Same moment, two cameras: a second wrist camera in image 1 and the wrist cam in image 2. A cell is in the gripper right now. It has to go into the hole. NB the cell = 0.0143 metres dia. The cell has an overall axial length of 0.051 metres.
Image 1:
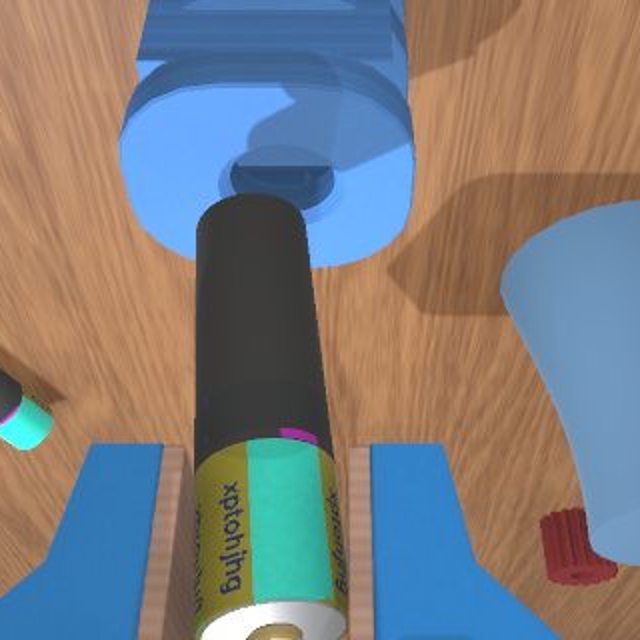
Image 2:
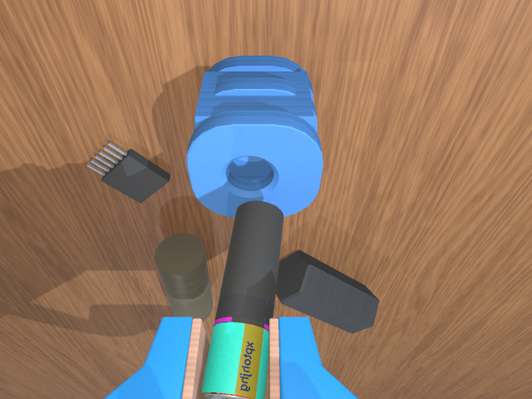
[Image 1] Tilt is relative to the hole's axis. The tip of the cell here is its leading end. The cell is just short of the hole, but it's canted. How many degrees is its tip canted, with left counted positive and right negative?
+6°
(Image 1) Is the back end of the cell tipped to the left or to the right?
right
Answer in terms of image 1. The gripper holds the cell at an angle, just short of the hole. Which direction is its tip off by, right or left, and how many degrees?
Left, 6 degrees
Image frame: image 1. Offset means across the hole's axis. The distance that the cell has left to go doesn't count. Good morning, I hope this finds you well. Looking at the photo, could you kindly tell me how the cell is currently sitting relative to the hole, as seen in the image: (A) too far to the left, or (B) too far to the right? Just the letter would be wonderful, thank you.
A
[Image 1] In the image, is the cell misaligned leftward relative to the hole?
Yes
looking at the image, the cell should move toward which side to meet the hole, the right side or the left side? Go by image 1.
the right side
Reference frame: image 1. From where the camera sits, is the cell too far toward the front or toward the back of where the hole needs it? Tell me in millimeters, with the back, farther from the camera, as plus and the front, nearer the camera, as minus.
-3.9 mm
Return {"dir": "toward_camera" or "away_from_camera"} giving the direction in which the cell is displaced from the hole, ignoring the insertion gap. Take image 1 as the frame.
{"dir": "toward_camera"}
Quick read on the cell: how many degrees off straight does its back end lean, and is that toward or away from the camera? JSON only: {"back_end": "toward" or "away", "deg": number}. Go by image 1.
{"back_end": "toward", "deg": 7}
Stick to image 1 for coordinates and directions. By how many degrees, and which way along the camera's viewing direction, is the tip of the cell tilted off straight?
7° away from the camera
